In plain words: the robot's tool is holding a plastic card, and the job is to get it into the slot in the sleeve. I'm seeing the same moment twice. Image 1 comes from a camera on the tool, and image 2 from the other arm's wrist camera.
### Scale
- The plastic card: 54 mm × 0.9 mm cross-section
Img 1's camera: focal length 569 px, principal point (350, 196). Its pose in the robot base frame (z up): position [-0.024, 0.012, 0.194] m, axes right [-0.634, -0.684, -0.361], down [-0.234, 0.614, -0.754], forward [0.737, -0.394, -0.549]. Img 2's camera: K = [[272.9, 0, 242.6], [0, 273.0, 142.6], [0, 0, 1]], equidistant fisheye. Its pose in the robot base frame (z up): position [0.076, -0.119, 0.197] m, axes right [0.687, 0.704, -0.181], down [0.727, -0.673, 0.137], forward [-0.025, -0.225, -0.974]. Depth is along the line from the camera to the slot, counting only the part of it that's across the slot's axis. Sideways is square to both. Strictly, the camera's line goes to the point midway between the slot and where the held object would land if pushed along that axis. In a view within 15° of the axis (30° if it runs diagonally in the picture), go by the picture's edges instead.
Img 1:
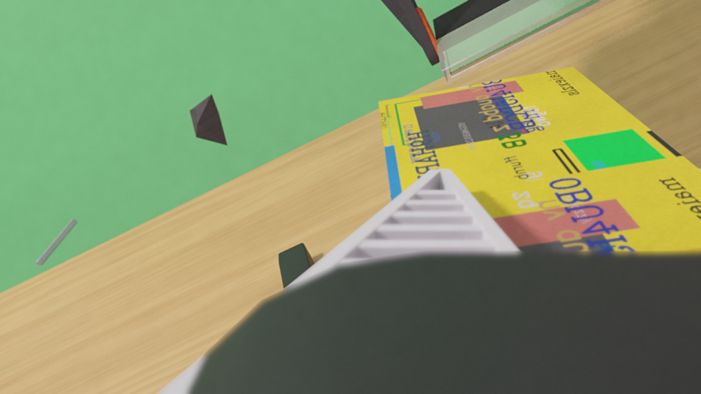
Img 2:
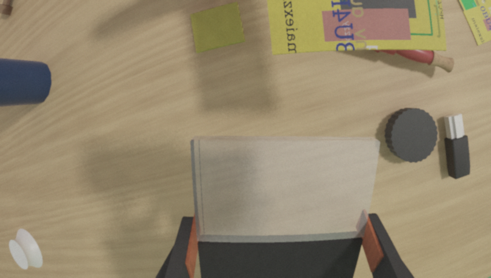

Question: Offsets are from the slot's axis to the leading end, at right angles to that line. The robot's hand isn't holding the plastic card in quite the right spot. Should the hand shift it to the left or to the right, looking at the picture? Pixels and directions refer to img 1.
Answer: It should shift it to the right.
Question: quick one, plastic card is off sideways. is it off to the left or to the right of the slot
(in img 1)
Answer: to the left
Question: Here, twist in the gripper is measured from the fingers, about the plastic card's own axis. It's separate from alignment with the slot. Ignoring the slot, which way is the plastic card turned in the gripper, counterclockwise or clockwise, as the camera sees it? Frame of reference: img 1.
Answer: It's turned counterclockwise in the gripper.
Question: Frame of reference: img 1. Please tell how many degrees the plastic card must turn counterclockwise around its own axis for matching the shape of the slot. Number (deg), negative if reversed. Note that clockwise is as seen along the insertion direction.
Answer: 20
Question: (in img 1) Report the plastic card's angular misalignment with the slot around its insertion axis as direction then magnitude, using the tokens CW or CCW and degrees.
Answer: CW 20
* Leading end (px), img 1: (474, 85)
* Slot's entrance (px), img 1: (531, 34)
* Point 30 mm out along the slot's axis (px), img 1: (552, 64)
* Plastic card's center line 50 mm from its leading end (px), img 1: (521, 161)
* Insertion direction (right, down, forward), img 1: [0.08, -0.52, 0.85]
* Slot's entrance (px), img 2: (288, 137)
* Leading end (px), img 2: (361, 49)
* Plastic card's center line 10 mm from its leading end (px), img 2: (358, 16)
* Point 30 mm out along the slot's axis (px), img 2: (290, 37)
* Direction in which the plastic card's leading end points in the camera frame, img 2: [0.09, 0.97, 0.24]
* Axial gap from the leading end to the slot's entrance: 27.3 mm
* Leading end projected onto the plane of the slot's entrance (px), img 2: (356, 141)
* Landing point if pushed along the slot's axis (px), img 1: (465, 55)
